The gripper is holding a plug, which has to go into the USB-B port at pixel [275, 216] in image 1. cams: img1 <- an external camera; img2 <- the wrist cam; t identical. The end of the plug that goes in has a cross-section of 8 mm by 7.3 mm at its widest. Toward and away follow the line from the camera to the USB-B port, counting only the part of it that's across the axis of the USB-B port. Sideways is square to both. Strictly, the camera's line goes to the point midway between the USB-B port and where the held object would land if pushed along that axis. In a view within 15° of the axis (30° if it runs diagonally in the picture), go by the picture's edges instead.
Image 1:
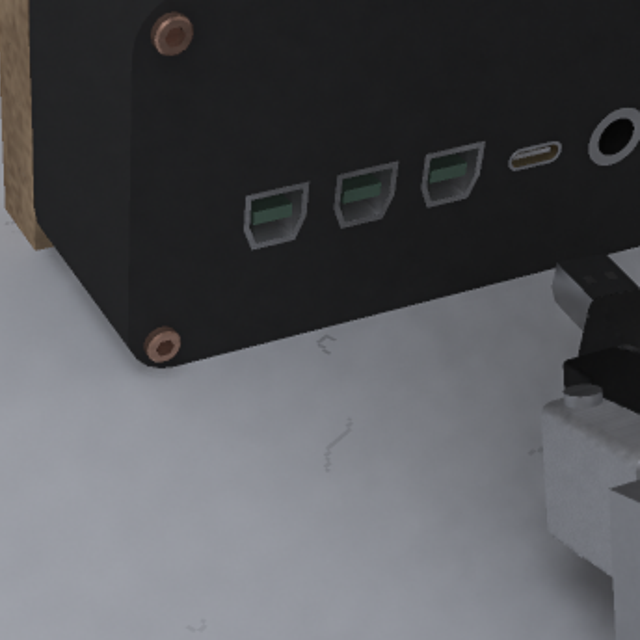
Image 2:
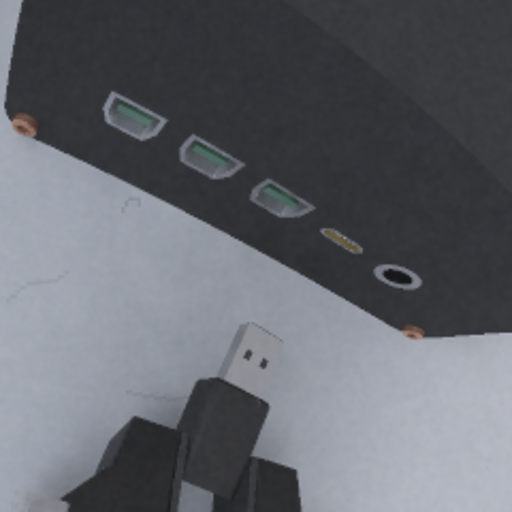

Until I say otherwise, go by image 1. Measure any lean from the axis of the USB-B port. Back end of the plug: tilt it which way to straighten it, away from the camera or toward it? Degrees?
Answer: Away from the camera, 4°
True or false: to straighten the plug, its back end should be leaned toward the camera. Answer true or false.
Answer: false
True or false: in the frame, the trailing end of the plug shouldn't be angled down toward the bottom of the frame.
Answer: True
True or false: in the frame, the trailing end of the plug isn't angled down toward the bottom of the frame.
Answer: False
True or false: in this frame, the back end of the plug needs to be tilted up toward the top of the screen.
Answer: True
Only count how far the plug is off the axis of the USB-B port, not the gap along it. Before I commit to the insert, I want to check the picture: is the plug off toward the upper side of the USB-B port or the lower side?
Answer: It's off toward the upper side in the picture.
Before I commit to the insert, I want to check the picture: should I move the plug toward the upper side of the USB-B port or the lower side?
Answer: Move it toward the lower side in the picture.
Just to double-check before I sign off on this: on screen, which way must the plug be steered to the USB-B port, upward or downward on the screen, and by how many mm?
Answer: Downward, 23.5 mm
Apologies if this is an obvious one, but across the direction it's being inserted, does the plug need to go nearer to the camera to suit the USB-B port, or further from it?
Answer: nearer
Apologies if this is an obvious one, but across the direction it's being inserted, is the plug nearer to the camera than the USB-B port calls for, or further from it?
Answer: further
